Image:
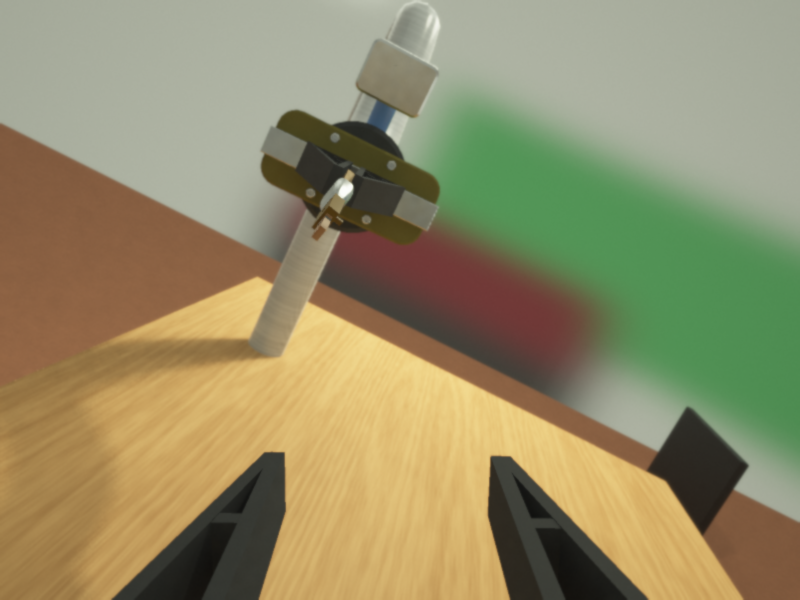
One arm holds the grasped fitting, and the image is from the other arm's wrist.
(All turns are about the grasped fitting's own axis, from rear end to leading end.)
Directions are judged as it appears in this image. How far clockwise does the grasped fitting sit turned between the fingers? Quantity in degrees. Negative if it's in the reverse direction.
14.5

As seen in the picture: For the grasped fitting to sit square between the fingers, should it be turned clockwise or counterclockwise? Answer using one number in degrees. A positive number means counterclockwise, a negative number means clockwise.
14.5

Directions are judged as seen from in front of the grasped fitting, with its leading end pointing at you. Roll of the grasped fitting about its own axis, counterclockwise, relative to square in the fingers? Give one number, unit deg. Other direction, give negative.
-14.5

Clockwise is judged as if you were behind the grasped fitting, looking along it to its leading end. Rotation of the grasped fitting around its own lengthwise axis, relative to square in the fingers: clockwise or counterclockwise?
Counterclockwise
